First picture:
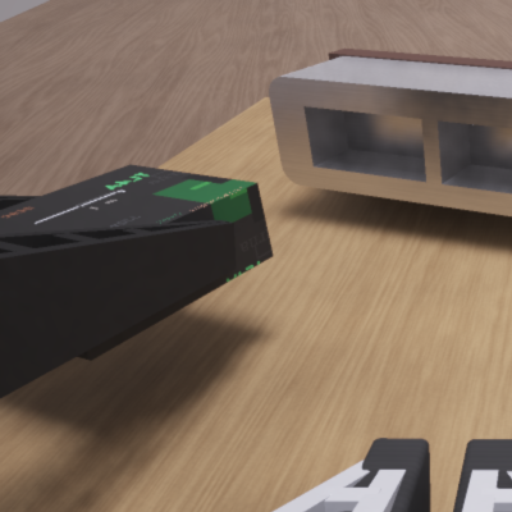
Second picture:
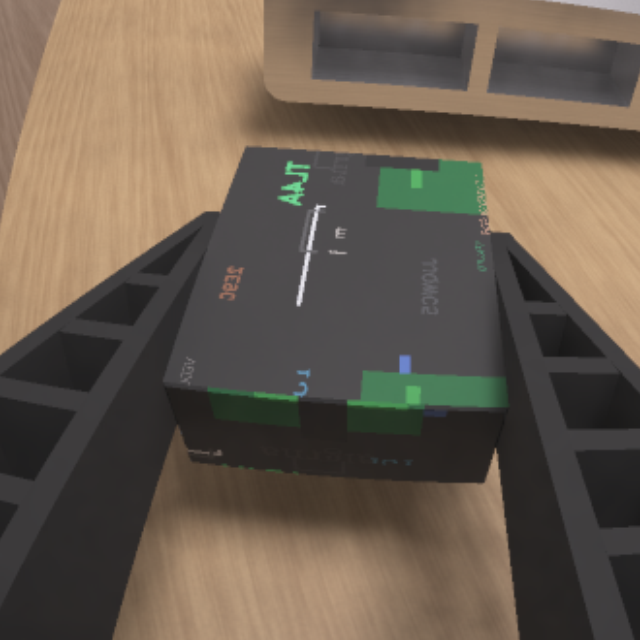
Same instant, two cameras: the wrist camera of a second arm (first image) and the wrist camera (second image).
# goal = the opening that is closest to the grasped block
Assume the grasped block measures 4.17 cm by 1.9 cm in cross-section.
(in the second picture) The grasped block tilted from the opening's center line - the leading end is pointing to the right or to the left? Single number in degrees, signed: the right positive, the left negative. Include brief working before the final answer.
Leading end at x=361, y=195
50 mm back along its center line: x=335, y=430
If it were straight, that would be at x=353, y=432
The difference has a component of 18.2 px to the left
At about 7.71 px/mm, that's 18.2 / 7.71 = 2.4 mm
Its rear end leans asin(2.4 / 50) = 3° that way, so its leading end points to the right
Answer: 3
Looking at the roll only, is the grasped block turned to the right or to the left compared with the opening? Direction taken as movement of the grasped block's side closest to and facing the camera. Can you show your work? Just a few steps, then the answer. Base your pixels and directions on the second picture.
Across its leading end, its midline runs from x=249, y=187 to x=474, y=203
Matched to the opening, that would run from x=249, y=185 to x=473, y=206
So it's rolled about 2° to the left
Answer: left
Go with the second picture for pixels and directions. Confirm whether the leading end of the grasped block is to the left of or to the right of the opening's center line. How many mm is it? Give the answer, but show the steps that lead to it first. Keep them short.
Leading end at x=361, y=195, opening at x=393, y=51
Gap along the axis ≈ 64.6 mm
Pushed straight in, it lands at x=369, y=45
Its miss has a component of 23.6 px to the left
Scale that way ≈ 3.78 px/mm
Offset = 23.6 / 3.78 = 6.2 mm
Answer: left, 6.2 mm
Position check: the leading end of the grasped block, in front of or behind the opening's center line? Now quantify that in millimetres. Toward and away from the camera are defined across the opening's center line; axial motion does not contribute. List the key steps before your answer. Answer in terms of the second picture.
The second picture: leading end at x=361, y=195, opening at x=393, y=51
The first picture: leading end at x=202, y=209, opening at x=364, y=144
Let g be the gap along the axis, d the offset away from the second picture's camera, and s the offset to the right in the second picture
s ≈ -6.2 mm
In the second picture it looks 26.1 mm out along the axis: 0.43 g + 0.9 d + 0.04 s = 26.1
In the first picture it looks 43.6 mm out along the axis: 0.61 g + 0.32 d - 0.72 s = 43.6
Solving: g = 65.1 mm, d = -1.8 mm
Answer: in front, 1.8 mm
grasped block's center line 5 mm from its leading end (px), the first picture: x=186, y=216
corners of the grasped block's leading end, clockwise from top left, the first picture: x=131, y=164, x=258, y=182, x=274, y=255, x=152, y=232
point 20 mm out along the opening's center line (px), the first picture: x=328, y=162
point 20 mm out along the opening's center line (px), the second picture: x=393, y=87
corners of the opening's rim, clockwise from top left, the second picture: x=314, y=10, x=478, y=24, x=467, y=91, x=311, y=79
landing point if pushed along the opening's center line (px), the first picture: x=347, y=138
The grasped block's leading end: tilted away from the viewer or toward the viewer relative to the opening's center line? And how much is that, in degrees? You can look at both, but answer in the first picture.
toward, 2°
